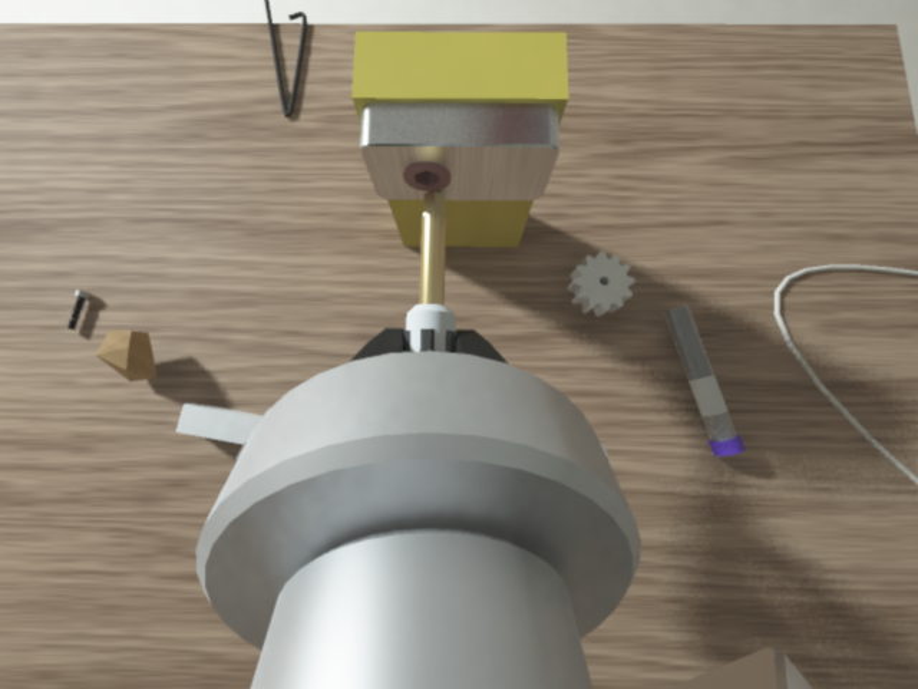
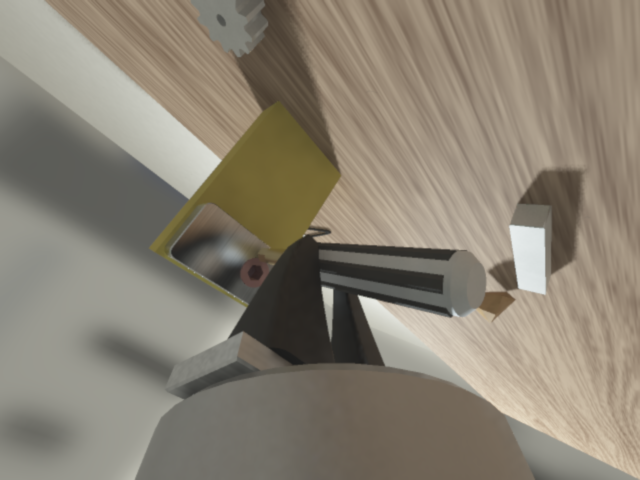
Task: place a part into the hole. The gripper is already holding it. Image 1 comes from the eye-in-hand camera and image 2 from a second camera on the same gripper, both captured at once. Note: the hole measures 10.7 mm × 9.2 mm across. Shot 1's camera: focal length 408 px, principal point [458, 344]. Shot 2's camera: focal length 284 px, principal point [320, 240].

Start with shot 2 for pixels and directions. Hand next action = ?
Tilt the part's rear end 2° down in the image, pivoting on its leading end. Twist it 4° counterclockwise, as seen from its rear end. Move the part 11.8 mm down in the image and 1.6 mm closer to the camera. Then guide it straight in.
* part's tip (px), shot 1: [434, 195]
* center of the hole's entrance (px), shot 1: [427, 178]
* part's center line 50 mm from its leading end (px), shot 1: [431, 316]
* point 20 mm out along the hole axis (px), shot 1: [426, 228]
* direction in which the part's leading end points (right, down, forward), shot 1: [0.02, -0.99, 0.11]
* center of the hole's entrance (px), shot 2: [255, 272]
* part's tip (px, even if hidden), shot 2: [264, 254]
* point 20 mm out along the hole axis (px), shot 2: [270, 278]
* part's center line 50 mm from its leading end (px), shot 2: [314, 262]
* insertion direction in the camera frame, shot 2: [-0.61, -0.06, 0.79]
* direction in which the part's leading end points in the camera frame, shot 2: [-0.63, -0.03, 0.77]
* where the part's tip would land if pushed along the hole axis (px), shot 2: [263, 254]
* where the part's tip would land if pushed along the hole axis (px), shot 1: [434, 194]
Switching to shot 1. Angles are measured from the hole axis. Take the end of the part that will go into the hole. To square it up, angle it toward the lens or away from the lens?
Away from the lens
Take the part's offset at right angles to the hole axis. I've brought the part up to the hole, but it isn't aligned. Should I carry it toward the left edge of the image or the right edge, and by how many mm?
The left edge, 3.1 mm
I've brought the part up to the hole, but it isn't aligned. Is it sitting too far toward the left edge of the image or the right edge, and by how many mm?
The right edge, 3.1 mm
